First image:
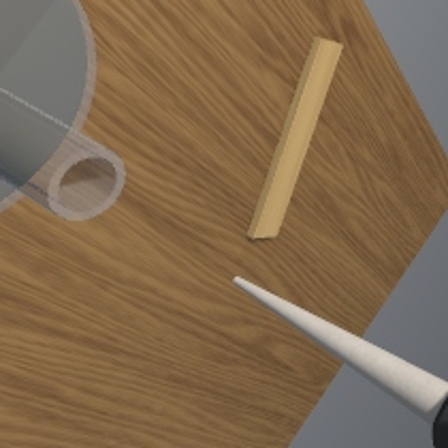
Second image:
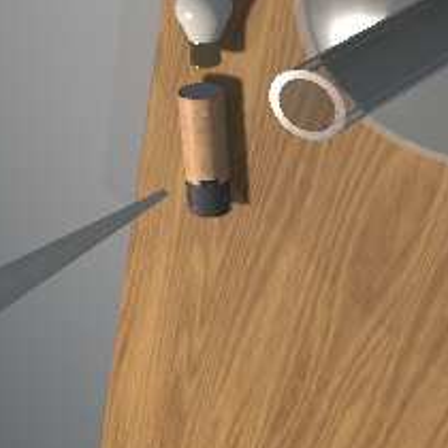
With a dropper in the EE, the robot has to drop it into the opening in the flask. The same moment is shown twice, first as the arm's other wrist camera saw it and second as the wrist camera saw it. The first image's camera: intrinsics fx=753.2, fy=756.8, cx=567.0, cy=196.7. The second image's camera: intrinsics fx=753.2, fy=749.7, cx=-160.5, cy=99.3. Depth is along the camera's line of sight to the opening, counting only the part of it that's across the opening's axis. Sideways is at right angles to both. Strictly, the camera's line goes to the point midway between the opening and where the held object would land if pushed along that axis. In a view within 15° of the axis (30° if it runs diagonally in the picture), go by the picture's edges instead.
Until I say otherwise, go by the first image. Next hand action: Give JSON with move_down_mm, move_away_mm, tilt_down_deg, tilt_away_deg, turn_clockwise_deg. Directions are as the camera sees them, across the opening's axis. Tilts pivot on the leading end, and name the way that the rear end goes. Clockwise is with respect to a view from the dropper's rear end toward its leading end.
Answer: {"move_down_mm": -0.8, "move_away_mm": 0.3, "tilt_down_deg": 0, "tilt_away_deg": 0, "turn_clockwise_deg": 0}
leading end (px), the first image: [235, 280]
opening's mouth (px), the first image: [88, 184]
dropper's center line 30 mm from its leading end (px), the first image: [403, 381]
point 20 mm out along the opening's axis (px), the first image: [178, 238]
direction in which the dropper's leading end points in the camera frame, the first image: [-0.86, -0.40, 0.31]
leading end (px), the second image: [165, 192]
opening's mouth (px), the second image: [306, 105]
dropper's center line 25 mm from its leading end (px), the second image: [31, 270]
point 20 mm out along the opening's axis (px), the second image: [220, 154]
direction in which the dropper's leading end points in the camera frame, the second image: [0.86, -0.37, 0.35]
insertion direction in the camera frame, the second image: [0.86, -0.37, 0.35]
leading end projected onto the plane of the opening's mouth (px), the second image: [310, 108]
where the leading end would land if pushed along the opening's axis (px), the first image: [83, 188]
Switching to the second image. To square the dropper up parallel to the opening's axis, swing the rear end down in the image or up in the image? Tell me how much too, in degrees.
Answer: 0 deg
